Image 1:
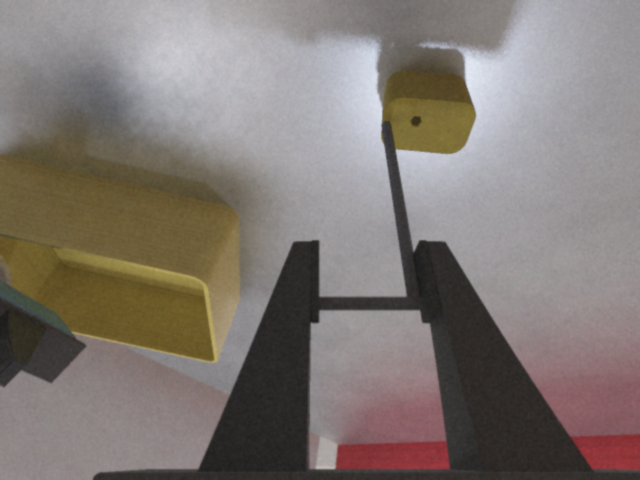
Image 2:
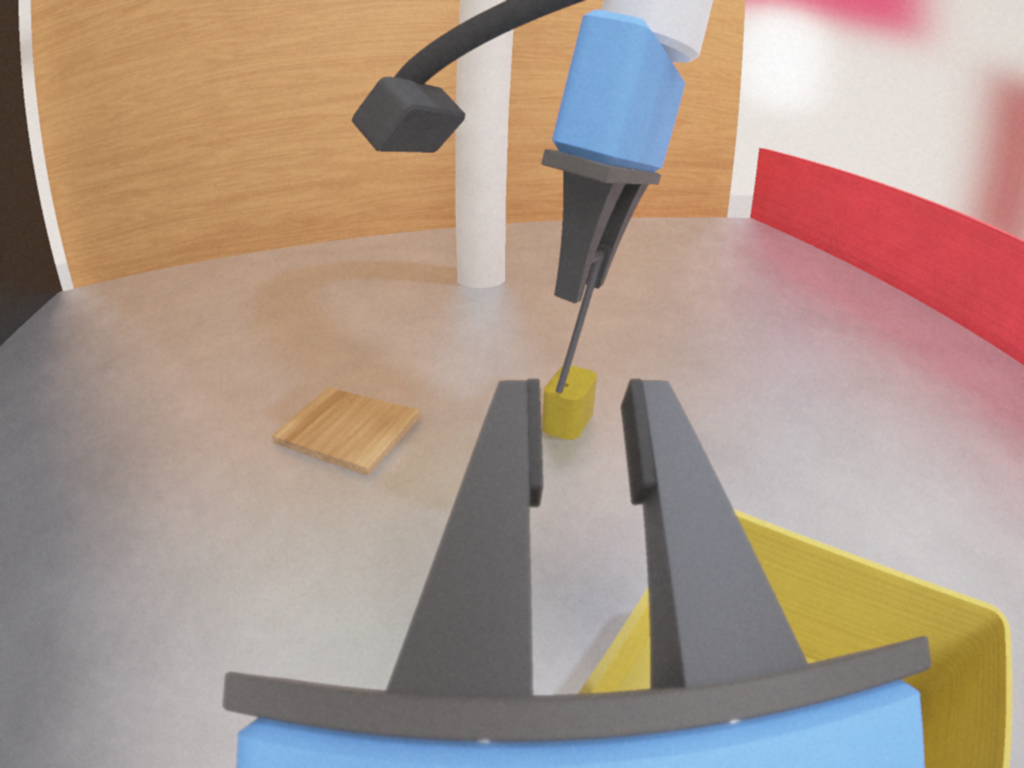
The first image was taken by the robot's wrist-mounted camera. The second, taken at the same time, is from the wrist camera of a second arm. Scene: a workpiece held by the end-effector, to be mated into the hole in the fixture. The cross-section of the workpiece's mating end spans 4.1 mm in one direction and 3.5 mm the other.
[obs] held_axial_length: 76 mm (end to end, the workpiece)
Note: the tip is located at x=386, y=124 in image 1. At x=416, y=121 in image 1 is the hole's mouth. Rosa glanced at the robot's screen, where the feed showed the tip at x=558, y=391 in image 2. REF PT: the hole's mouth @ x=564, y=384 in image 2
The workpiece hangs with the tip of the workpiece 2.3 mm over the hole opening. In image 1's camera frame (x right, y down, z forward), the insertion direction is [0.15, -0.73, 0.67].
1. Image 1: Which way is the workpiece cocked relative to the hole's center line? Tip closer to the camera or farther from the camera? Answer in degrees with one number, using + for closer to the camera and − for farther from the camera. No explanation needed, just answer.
11
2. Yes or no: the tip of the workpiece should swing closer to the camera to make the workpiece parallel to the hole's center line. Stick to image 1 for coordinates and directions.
No
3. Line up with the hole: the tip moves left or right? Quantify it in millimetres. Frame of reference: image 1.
Right, 11.4 mm
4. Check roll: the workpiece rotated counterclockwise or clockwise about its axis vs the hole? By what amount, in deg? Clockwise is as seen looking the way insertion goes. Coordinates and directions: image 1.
0°
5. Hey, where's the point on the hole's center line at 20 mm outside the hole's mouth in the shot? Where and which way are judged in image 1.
x=418, y=149
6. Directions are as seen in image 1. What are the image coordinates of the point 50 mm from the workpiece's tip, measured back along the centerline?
x=403, y=229
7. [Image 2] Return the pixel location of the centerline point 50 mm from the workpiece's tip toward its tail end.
x=585, y=302
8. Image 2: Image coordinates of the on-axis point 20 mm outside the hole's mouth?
x=566, y=351
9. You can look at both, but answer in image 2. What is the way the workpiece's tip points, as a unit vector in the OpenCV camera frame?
[-0.22, 0.86, 0.45]
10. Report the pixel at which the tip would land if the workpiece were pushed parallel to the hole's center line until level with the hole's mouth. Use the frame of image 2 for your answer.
x=558, y=395
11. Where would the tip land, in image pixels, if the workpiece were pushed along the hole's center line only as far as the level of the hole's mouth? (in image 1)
x=386, y=121
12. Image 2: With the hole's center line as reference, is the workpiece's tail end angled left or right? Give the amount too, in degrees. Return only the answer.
Right, 12°
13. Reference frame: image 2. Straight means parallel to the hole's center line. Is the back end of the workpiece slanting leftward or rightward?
It slants rightward.
